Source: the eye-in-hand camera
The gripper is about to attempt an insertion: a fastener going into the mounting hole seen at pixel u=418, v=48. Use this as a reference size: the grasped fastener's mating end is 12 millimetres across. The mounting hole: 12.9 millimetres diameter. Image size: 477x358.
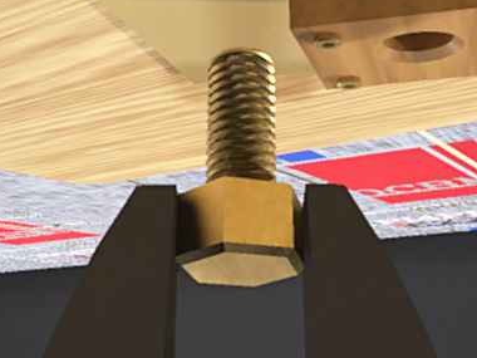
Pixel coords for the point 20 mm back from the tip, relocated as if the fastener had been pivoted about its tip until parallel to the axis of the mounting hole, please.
(242, 172)
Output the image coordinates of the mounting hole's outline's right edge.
(454, 46)
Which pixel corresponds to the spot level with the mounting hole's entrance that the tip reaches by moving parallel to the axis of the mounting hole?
(241, 51)
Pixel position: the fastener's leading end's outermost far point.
(245, 78)
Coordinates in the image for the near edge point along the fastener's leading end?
(237, 45)
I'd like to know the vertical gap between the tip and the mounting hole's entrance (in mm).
2
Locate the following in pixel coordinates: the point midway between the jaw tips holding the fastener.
(241, 199)
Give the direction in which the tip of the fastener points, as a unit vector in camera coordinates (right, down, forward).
[-0.02, -0.87, 0.49]
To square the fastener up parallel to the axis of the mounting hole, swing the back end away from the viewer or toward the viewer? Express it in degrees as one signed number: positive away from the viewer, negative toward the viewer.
12
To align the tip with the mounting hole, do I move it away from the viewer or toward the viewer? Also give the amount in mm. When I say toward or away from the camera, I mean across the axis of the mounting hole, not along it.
3 mm away
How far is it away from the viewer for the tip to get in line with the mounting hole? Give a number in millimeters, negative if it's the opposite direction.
3
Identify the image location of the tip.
(241, 62)
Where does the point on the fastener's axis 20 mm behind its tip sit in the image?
(241, 165)
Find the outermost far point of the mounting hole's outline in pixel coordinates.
(415, 59)
